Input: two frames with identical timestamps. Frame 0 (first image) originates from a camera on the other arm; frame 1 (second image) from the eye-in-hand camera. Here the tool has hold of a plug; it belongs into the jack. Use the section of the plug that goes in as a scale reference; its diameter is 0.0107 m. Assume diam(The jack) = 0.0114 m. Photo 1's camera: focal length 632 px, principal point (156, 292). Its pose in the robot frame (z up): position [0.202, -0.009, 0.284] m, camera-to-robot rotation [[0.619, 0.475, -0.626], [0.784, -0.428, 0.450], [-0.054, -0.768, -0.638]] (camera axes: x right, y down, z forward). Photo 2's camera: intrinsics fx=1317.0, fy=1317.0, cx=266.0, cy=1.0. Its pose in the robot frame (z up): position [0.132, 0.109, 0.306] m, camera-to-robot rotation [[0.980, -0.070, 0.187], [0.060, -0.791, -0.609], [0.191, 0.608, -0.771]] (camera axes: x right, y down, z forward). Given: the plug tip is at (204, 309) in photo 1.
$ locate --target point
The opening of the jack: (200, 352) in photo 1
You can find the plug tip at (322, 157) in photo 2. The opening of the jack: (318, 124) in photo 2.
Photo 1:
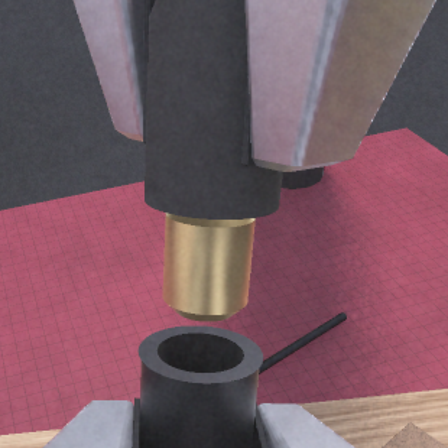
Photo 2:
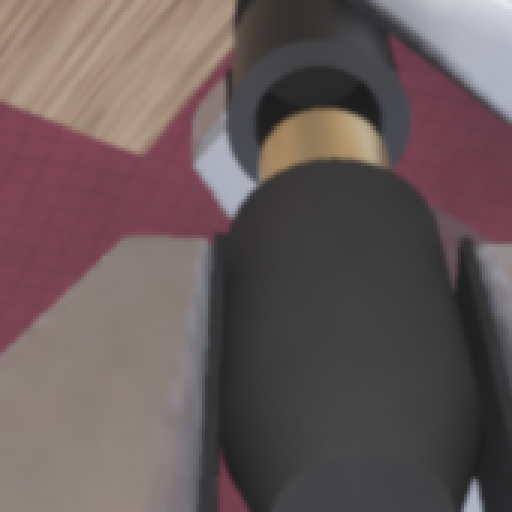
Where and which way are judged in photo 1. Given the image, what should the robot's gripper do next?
It's lined up and straight, so push it straight in.
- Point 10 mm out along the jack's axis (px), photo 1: (204, 280)
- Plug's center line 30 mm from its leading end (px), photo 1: (220, 58)
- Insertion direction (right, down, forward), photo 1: [-0.03, 0.93, 0.37]
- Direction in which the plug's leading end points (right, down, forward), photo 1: [-0.03, 0.93, 0.37]
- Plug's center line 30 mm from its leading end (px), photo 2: (348, 395)
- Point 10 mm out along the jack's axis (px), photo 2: (323, 183)
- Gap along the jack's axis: 6 mm
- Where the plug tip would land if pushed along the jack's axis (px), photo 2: (319, 122)
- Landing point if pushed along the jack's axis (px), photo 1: (201, 352)
